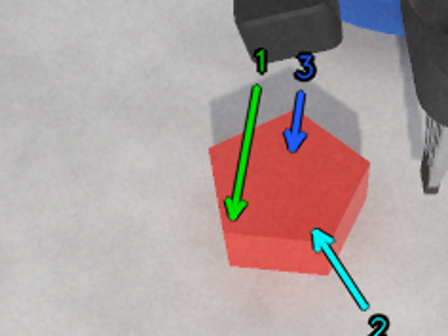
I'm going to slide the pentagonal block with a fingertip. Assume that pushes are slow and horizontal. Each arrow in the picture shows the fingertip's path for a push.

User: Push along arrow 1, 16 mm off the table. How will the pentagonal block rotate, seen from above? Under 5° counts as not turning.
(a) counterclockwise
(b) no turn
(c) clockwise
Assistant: a
